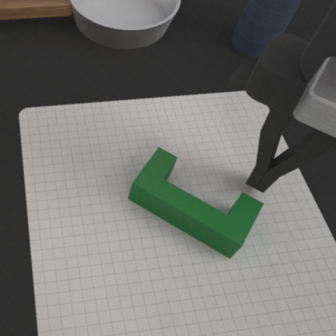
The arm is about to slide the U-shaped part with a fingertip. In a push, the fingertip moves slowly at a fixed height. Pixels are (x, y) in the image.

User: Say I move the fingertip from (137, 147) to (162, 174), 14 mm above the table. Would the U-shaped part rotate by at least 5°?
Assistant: No.
